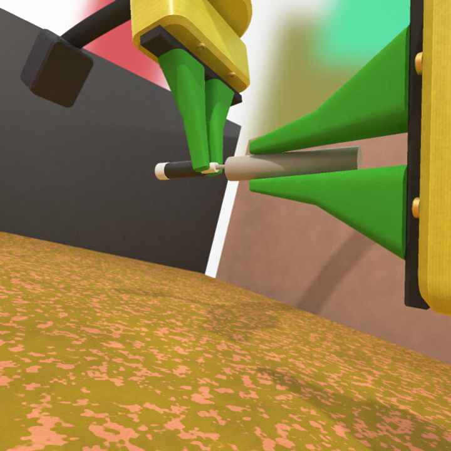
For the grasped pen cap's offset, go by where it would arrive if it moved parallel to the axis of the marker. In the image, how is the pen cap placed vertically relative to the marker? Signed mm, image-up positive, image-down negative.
-1.5 mm
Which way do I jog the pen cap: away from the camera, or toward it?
away
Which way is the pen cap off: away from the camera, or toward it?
toward
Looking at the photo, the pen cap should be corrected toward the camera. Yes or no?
No
